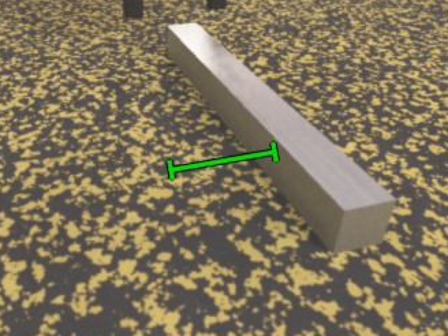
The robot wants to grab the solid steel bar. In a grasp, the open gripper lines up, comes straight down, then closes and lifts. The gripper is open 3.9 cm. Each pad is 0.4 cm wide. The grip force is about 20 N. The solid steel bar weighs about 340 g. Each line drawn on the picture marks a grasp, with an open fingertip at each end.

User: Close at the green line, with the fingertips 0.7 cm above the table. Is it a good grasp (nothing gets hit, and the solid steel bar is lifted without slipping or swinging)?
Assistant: No
